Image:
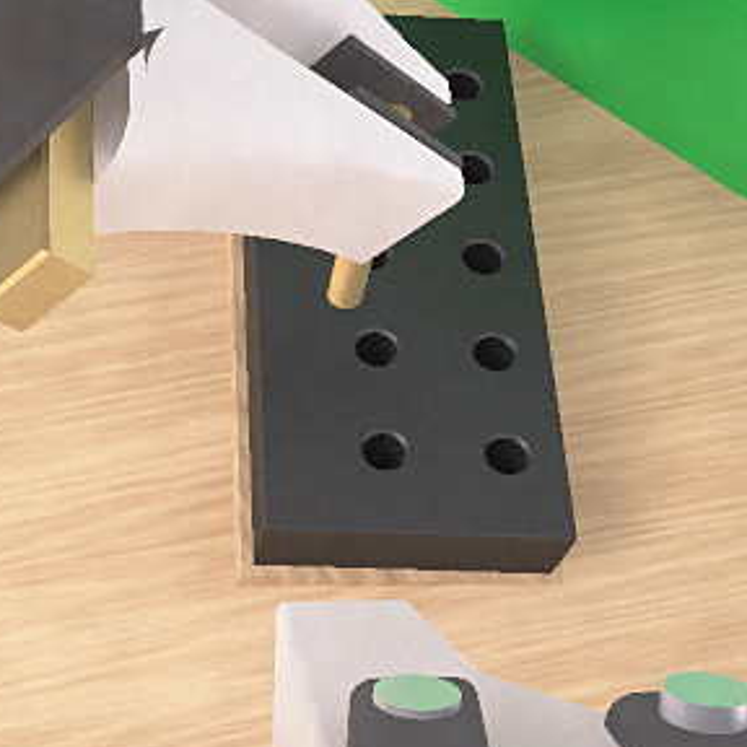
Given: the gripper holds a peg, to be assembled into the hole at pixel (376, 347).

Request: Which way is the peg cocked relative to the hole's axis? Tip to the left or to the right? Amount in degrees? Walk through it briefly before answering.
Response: Tip at (344, 295)
10 mm back along its center line: (357, 244)
If it were straight, that would be at (359, 249)
The difference has a component of 2.8 px to the left
At about 7.27 px/mm, that's 2.8 / 7.27 = 0.4 mm
Its tail end leans asin(0.4 / 10) = 2° that way, so its tip points to the right
Answer: 2 deg right
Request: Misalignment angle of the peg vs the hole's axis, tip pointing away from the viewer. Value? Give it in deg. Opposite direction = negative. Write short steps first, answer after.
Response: If it were straight, the peg would be seen about 40° from end-on
It's seen about 44° from end-on
Its tail end leans 44 - 40 = 4° away from the viewer, so its tip points toward the viewer
Answer: -4
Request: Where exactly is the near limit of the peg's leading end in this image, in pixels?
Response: (340, 307)
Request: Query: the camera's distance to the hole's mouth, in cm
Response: 21.3 cm
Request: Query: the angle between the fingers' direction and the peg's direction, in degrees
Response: 53
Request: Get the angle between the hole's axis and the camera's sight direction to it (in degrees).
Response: 38
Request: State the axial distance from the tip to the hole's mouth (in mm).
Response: 10.6
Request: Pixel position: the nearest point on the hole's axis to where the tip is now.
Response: (393, 303)
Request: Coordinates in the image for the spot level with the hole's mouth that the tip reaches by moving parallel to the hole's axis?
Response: (330, 340)
